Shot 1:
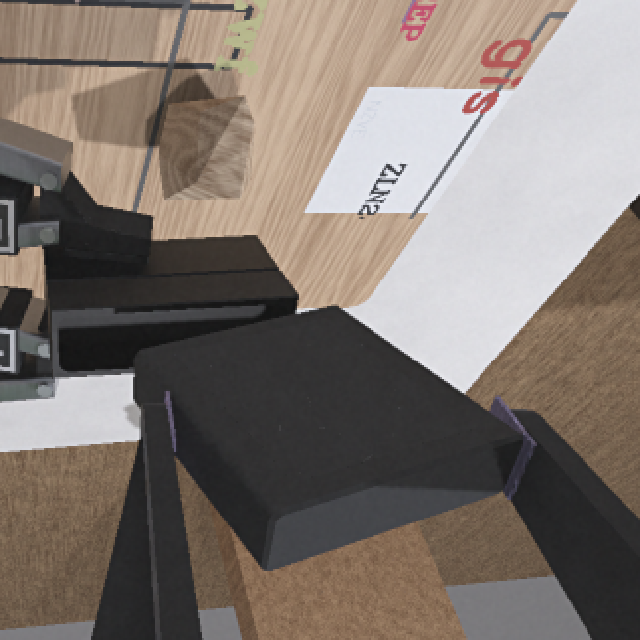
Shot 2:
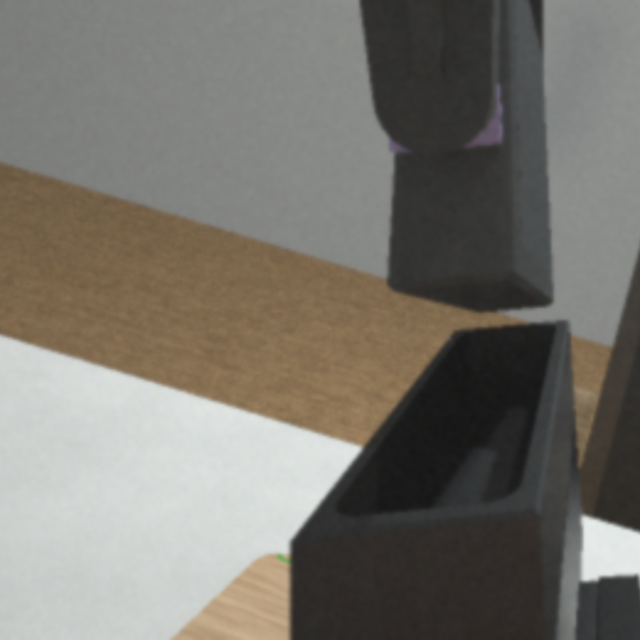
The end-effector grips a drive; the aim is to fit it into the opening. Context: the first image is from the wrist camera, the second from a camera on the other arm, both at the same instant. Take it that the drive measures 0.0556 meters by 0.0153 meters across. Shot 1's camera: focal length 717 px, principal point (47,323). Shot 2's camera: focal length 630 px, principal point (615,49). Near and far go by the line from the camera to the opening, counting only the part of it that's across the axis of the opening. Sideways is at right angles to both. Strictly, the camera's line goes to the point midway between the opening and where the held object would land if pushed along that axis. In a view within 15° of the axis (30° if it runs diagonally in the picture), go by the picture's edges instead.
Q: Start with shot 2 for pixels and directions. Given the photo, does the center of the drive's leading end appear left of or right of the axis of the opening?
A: Right
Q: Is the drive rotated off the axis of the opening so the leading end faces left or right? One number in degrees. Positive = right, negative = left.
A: -2
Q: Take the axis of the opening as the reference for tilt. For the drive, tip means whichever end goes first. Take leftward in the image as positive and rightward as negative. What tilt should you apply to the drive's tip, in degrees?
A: -2°
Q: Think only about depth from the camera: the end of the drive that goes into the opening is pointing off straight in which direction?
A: Toward the camera
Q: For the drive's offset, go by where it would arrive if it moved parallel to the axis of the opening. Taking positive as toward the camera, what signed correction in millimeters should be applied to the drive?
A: +13.7 mm
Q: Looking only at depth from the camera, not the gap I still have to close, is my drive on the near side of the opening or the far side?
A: It's on the far side.
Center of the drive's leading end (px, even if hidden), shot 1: (236,351)
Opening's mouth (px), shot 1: (172,339)
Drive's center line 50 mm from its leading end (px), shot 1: (386,490)
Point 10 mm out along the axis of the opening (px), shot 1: (181,362)
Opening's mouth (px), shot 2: (481,387)
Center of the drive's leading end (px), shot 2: (490,300)
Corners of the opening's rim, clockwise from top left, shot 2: (462,331), (557,322), (518,500), (324,519)
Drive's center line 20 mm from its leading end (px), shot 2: (489,174)
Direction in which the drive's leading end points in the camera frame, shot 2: [0.09, 0.90, -0.43]
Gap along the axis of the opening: 7.8 mm
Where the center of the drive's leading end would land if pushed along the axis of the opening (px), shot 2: (493,354)
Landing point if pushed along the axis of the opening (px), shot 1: (228,333)
